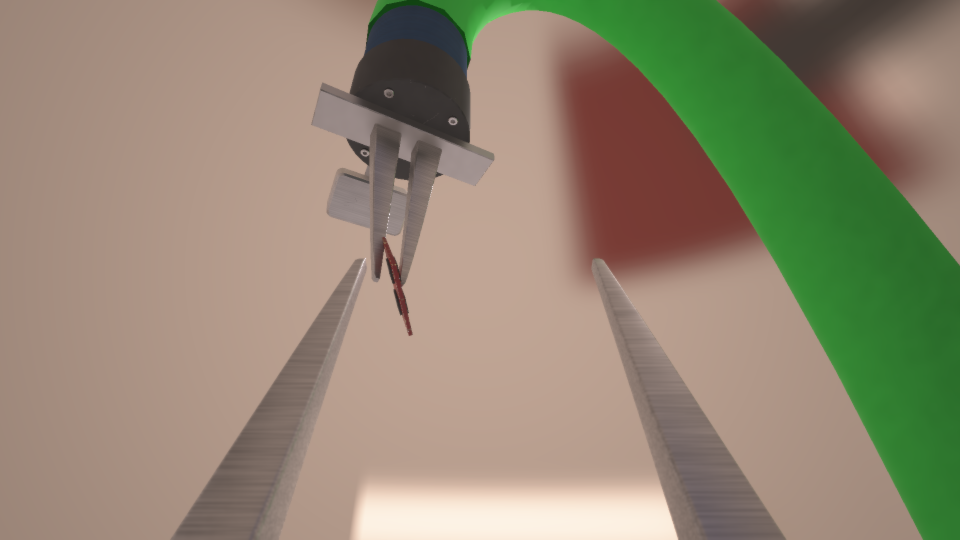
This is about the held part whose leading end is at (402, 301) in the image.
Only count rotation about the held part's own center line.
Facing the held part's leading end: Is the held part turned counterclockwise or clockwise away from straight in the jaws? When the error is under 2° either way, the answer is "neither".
Counterclockwise

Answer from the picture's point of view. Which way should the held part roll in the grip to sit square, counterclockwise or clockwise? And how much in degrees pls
31° clockwise
